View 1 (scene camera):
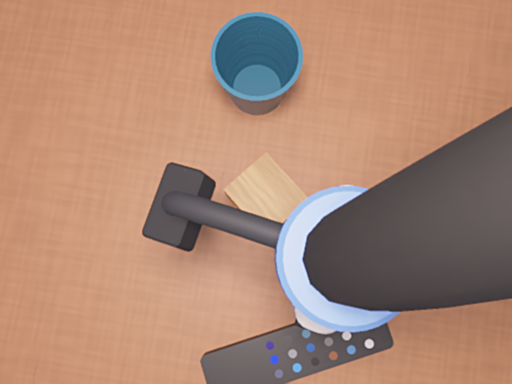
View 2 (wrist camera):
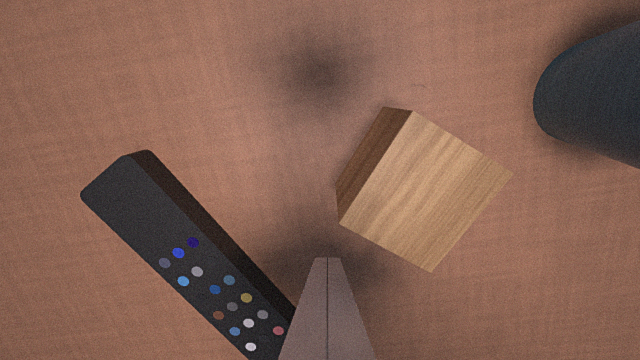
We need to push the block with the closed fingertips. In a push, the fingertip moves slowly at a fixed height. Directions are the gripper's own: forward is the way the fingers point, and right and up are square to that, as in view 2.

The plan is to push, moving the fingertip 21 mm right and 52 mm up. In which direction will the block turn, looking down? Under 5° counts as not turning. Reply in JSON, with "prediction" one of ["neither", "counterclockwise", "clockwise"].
{"prediction": "clockwise"}

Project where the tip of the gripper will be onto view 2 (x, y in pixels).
(368, 173)

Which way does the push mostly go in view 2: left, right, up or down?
up

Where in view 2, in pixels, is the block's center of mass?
(403, 179)

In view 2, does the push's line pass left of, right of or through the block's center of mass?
Left of it

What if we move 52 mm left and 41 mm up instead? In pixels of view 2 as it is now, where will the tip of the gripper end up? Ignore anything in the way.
(228, 193)
